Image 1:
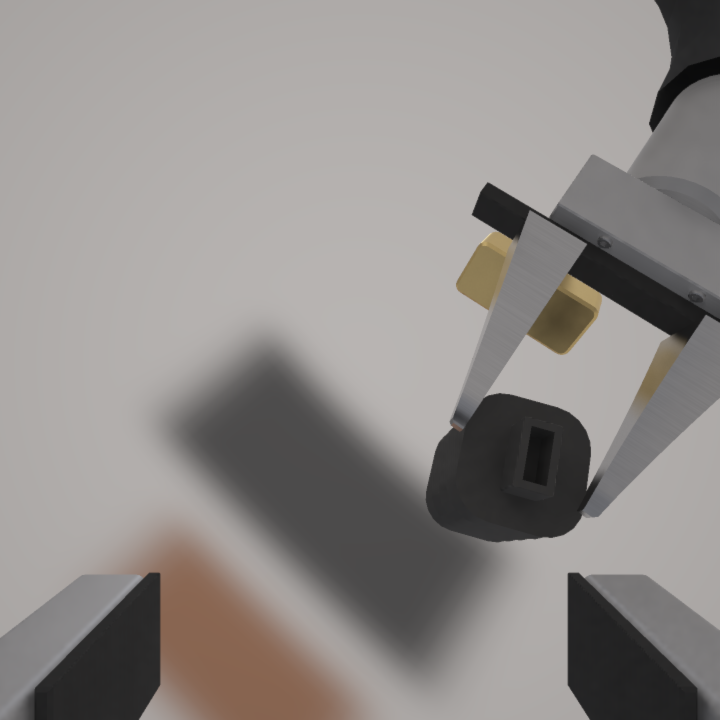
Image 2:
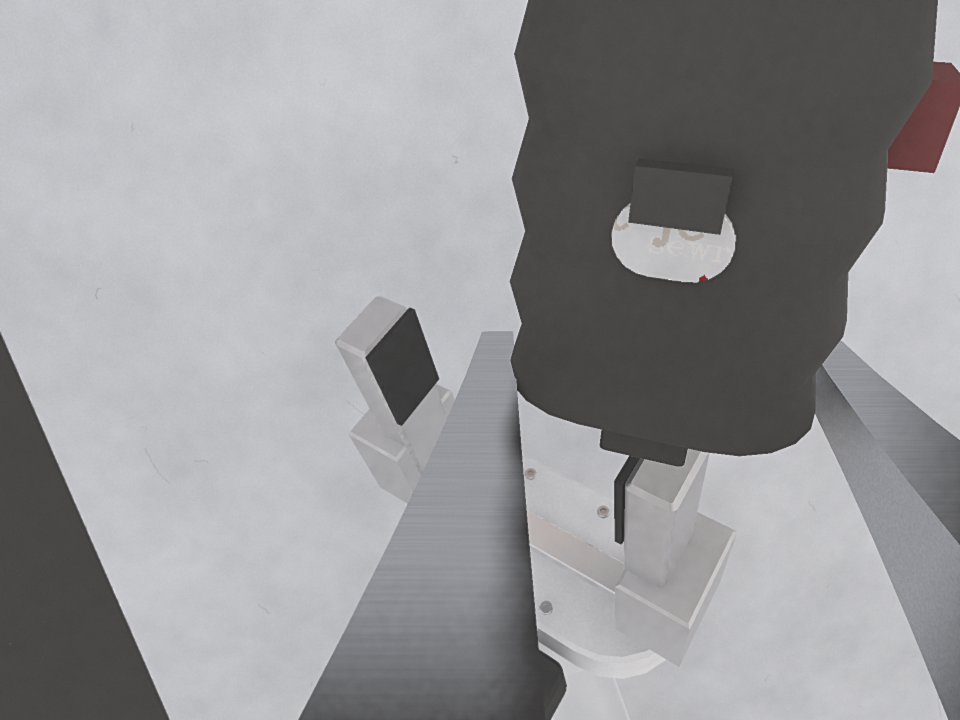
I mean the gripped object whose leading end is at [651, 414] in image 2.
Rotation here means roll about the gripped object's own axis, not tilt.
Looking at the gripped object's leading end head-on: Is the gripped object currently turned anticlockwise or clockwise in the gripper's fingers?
Anticlockwise

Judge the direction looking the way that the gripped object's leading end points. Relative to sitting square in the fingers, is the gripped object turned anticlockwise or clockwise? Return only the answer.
Clockwise

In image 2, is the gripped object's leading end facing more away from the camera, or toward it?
Away

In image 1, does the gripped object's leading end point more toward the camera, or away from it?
Toward
